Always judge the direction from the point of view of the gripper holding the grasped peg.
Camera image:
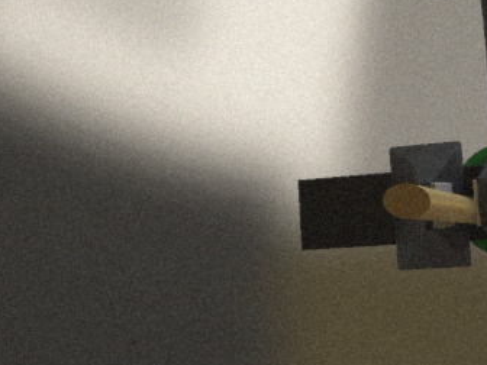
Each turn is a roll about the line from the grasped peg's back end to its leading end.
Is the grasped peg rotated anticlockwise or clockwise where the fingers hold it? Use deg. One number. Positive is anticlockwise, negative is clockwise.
8
